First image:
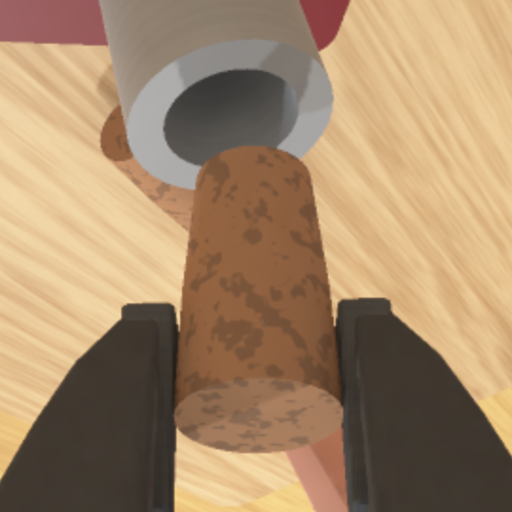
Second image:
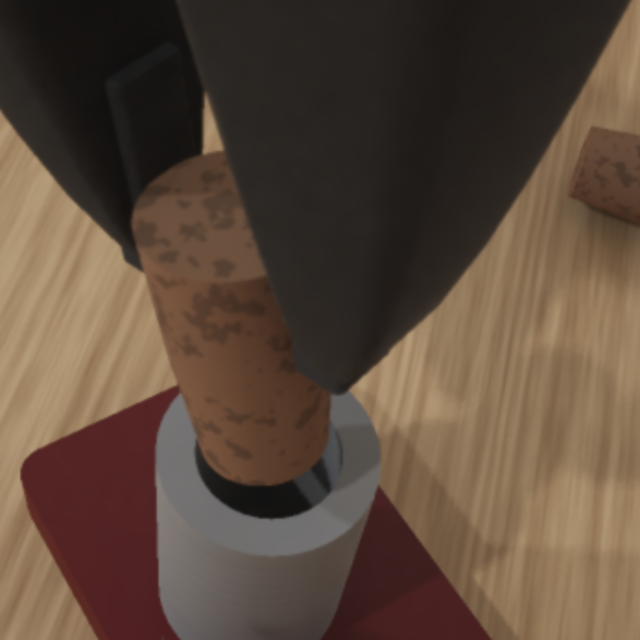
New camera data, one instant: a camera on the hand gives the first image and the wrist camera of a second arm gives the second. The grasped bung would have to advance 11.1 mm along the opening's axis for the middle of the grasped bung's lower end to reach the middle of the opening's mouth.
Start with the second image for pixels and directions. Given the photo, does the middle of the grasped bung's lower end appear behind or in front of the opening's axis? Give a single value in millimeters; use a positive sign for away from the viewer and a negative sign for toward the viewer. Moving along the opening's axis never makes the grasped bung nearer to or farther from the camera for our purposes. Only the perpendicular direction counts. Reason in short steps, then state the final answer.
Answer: The second image: tip at (264,432), opening at (269,451)
The first image: tip at (253,184), opening at (231,121)
Let g be the gap along the axis, d the offset away from the second image's camera, and s the offset to the right in the second image
s ≈ -1.1 mm
In the second image it looks 2.6 mm out along the axis: 0.5 g + 0.87 d + 0.01 s = 2.6
In the first image it looks 10.6 mm out along the axis: 0.74 g - 0.6 d - 0.3 s = 10.6
Solving: g = 11.1 mm, d = -3.4 mm
Answer: -3.4
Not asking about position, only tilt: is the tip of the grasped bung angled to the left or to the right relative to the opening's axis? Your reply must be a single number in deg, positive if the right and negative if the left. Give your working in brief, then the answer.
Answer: Tip at (264,432)
30 mm back along its center line: (242,281)
If it were straight, that would be at (281,306)
The difference has a component of 42.6 px to the left
At about 8.28 px/mm, that's 42.6 / 8.28 = 5.1 mm
Its rear end leans asin(5.1 / 30) = 10° that way, so its tip points to the right
Answer: +10
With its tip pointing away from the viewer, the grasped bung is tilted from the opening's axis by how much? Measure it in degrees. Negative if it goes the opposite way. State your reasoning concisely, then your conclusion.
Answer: If it were straight, the grasped bung would be seen about 31° from end-on
It's seen about 38° from end-on
Its rear end leans 38 - 31 = 7° away from the viewer, so its tip points toward the viewer
Answer: -7
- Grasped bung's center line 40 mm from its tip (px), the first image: (258,411)
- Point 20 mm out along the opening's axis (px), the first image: (259,214)
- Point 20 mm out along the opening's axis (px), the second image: (279,380)
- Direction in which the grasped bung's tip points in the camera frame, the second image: [0.07, 0.65, 0.75]
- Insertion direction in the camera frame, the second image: [-0.09, 0.54, 0.83]
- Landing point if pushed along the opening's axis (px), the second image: (259,470)
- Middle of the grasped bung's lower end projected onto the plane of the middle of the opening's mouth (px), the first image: (238,134)
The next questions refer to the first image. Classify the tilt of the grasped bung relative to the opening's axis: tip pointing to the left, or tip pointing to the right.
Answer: Right
